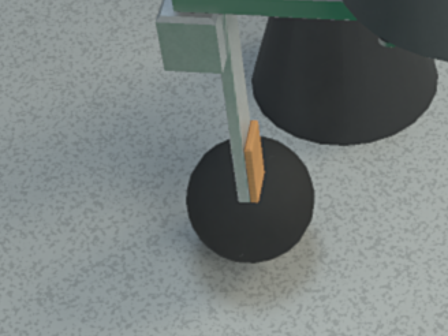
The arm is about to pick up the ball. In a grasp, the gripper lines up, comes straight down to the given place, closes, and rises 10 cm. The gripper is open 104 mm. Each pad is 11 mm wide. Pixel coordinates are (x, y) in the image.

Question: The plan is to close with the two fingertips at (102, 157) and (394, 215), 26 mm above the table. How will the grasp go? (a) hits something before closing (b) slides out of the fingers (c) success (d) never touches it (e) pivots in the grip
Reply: c
